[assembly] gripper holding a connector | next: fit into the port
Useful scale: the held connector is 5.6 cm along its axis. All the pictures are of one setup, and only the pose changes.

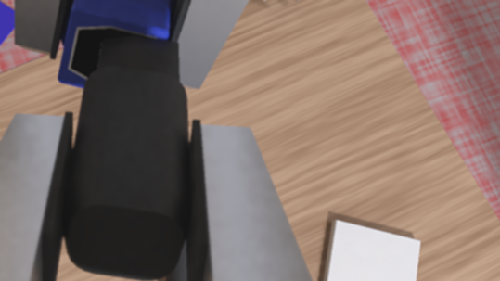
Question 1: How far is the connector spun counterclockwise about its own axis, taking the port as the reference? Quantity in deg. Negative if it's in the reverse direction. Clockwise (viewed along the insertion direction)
4.6
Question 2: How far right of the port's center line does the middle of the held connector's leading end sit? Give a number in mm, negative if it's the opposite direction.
5.1

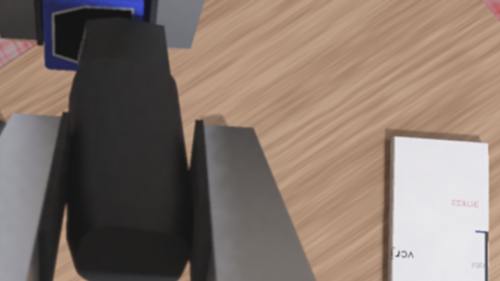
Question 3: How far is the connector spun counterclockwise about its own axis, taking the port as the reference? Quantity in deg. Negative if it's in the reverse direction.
-11.1
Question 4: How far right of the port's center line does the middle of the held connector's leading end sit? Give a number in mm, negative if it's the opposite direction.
5.5

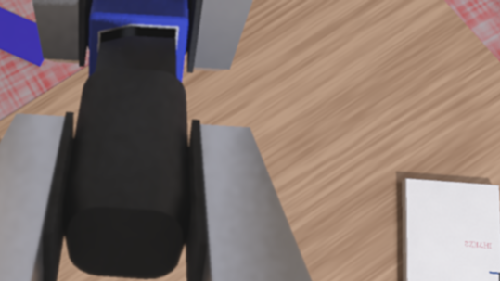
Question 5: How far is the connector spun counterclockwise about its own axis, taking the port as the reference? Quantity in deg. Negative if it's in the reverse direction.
0.0
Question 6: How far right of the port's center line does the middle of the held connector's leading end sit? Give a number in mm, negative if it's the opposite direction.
0.0

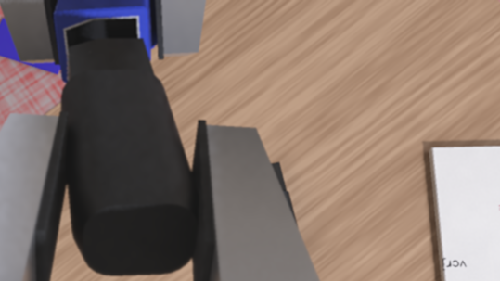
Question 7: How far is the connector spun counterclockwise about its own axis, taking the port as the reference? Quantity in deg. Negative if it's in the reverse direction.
-6.7
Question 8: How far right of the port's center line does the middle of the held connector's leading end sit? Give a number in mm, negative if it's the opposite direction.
0.8
